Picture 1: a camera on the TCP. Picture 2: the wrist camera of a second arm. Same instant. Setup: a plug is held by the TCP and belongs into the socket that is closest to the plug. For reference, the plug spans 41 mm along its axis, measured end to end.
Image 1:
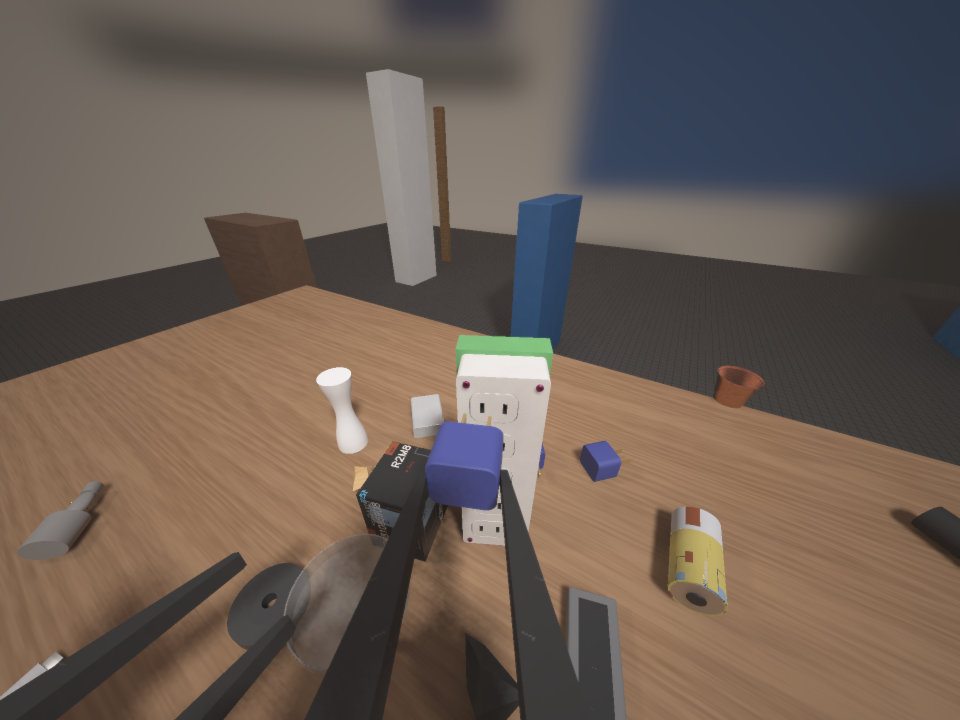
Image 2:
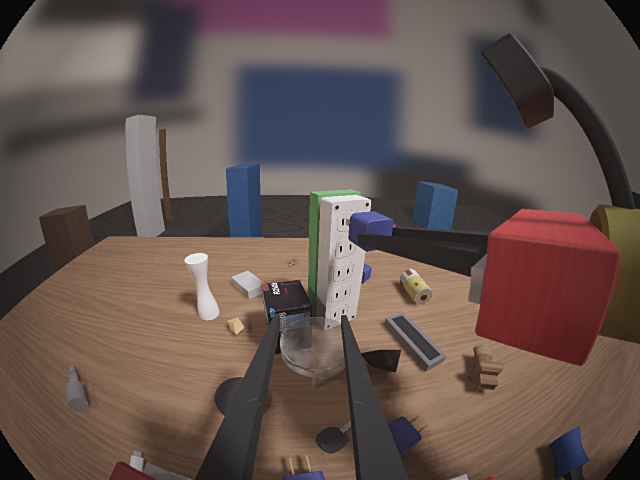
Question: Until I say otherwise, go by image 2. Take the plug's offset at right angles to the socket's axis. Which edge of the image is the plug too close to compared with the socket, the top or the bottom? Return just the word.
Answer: top
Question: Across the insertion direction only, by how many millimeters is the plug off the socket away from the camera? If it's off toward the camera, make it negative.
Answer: -10 mm
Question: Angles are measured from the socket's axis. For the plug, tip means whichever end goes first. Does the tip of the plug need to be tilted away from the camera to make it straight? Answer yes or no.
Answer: no
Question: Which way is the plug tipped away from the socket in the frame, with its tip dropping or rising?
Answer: rising
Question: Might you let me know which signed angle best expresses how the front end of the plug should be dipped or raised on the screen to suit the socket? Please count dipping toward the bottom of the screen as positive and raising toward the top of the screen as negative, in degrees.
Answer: +2°
